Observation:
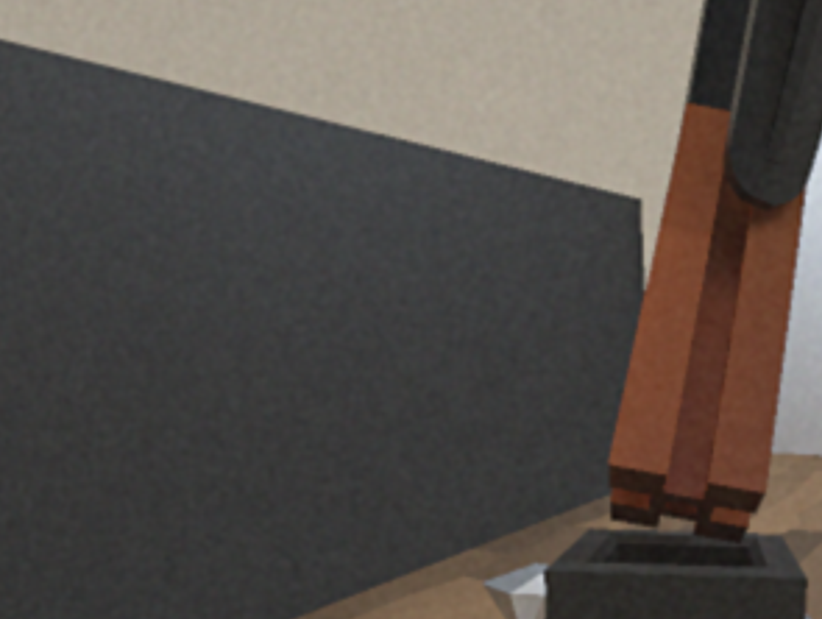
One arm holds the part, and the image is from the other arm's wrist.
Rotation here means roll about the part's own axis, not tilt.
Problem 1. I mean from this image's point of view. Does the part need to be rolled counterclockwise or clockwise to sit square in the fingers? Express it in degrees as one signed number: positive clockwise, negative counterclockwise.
+19

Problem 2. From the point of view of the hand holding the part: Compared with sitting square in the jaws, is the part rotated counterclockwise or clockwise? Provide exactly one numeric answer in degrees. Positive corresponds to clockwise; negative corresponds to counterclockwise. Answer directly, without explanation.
+19

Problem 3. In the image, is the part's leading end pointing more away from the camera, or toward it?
Toward

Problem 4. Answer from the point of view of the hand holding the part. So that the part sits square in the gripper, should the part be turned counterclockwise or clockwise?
Counterclockwise

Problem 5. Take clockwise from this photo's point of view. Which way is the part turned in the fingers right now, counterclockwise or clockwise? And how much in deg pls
Counterclockwise, 19 deg
